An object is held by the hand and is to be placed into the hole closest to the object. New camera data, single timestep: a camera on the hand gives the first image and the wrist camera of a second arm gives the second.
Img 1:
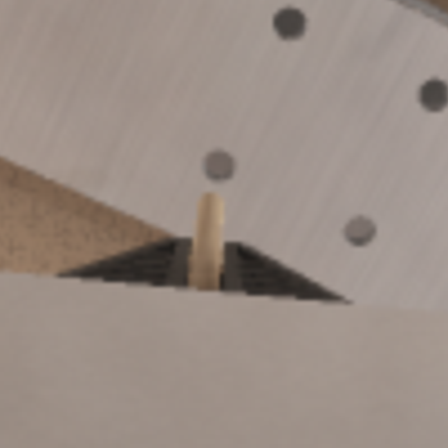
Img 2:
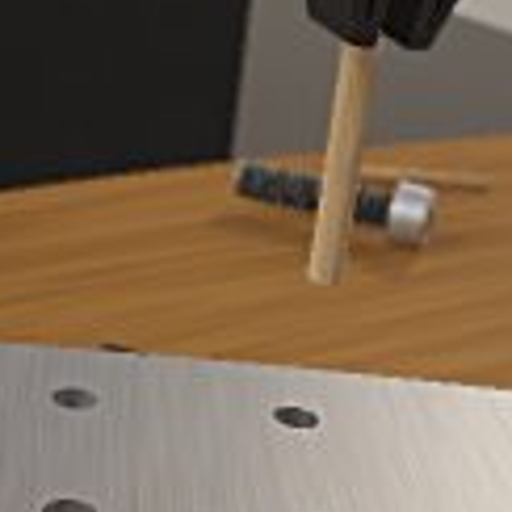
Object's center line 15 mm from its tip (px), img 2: (343, 158)
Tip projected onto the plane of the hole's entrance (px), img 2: (301, 416)
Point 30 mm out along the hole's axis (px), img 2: (334, 185)
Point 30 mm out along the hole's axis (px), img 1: (213, 231)
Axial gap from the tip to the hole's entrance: 18.3 mm
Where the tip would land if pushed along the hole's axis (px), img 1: (214, 166)
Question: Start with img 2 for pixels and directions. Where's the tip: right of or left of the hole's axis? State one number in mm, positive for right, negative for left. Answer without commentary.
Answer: 0.6
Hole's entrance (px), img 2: (296, 417)
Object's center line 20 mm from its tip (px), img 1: (206, 254)
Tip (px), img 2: (324, 278)
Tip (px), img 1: (210, 204)
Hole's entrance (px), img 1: (219, 166)
